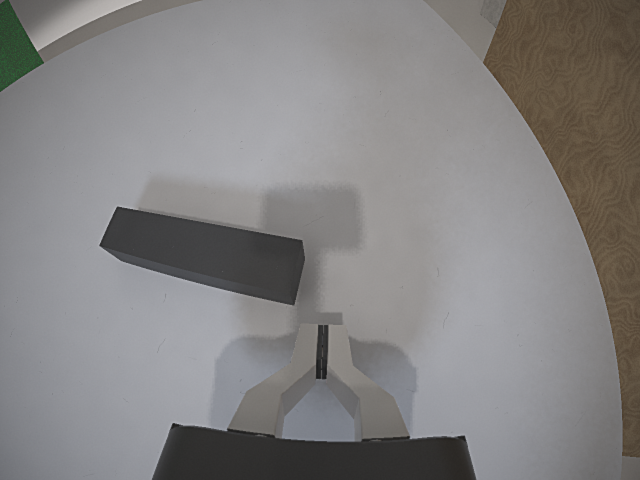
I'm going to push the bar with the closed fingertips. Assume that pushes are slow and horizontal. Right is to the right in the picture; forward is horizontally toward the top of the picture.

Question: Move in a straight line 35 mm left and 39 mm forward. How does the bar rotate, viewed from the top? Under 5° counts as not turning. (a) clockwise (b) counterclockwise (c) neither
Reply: b
